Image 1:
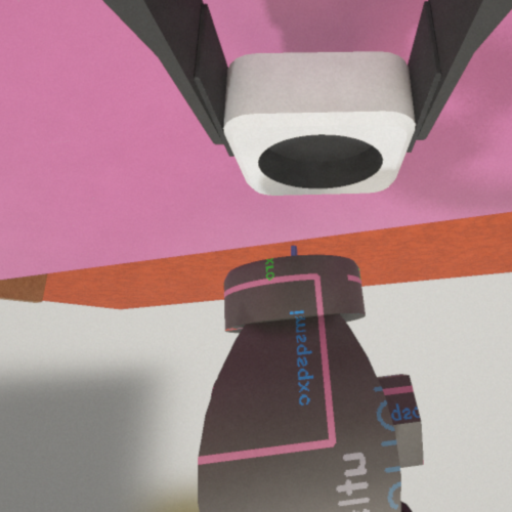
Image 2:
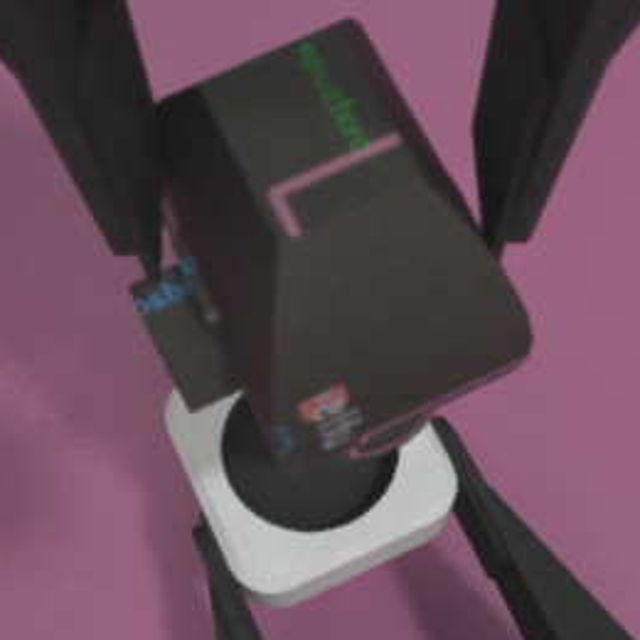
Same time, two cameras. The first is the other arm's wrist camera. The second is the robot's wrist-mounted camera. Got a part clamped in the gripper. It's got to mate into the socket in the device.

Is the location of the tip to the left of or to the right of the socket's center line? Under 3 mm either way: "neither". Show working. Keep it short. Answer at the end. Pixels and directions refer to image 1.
Tip at (292, 271), socket at (321, 165)
Gap along the axis ≈ 24.6 mm
Pushed straight in, it lands at (292, 166)
Its miss has a component of 28.4 px left
Scale that way ≈ 4.27 px/mm
Offset = 28.4 / 4.27 = 6.7 mm
Final answer: Left
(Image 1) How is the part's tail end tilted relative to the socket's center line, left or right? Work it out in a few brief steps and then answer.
Tip at (292, 271)
30 mm back along its center line: (304, 426)
If it were straight, that would be at (293, 427)
The difference has a component of 11.5 px right
At about 5.29 px/mm, that's 11.5 / 5.29 = 2.2 mm
Its tail end leans asin(2.2 / 30) = 4° that way, so its tip points left
Final answer: Right
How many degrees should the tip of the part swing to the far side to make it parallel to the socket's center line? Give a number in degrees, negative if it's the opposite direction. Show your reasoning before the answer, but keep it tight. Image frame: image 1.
If it were straight, the part would be seen about 79° from end-on
It's seen about 78° from end-on
Its tail end leans 79 - 78 = 1° to the near side, so its tip points to the far side
Final answer: -1
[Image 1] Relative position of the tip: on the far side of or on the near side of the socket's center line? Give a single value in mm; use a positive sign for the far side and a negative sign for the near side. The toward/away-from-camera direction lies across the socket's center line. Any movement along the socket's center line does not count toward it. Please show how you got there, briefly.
Image 1: tip at (292, 271), socket at (321, 165)
Image 2: tip at (346, 366), socket at (310, 444)
Let g be the gap along the axis, d the offset away from image 1's camera, and s the offset to the right in image 1
s ≈ -6.7 mm
In image 1 it looks 22.4 mm out along the axis: 0.9 g + 0.43 d + 0.02 s = 22.4
In image 2 it looks 10.4 mm out along the axis: 0.32 g + 0.9 d - 0.28 s = 10.4
Solving: g = 24.7 mm, d = 0.7 mm
Final answer: 0.7
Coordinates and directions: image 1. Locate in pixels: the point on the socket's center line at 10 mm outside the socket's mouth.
(322, 205)
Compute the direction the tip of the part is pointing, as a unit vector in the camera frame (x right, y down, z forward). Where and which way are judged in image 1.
[-0.11, -0.93, 0.35]
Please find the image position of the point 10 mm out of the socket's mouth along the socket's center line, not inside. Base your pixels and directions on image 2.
(308, 424)
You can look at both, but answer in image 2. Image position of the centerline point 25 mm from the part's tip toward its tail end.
(334, 290)
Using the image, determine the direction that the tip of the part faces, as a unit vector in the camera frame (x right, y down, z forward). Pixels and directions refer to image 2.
[0.04, 0.28, 0.96]
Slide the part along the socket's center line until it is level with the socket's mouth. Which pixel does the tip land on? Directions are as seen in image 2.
(346, 426)
